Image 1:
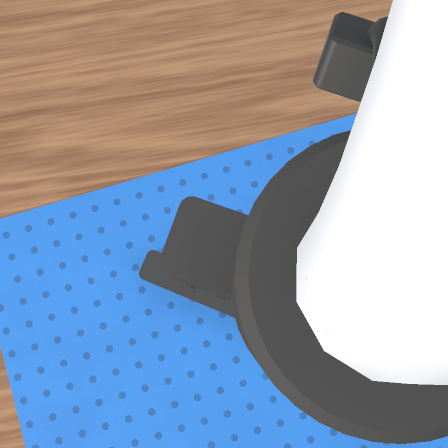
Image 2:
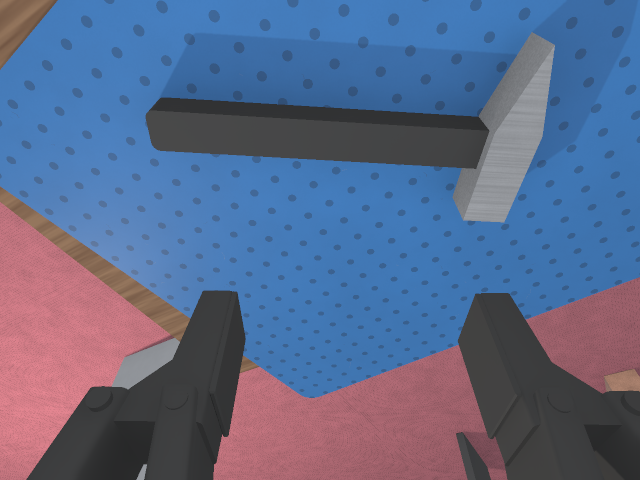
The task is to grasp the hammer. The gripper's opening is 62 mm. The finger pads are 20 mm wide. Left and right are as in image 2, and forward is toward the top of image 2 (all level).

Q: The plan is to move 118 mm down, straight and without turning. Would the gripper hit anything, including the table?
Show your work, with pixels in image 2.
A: Path of the gripper's tip: (353, 317) to (339, 133)
Height above the table: 148 mm to 30 mm
Nothing is in the way.
Answer: No.

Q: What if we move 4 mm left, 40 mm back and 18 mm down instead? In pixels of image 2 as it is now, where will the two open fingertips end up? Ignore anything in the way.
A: (252, 348) and (416, 349)

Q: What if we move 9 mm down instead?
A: (246, 292) and (457, 294)
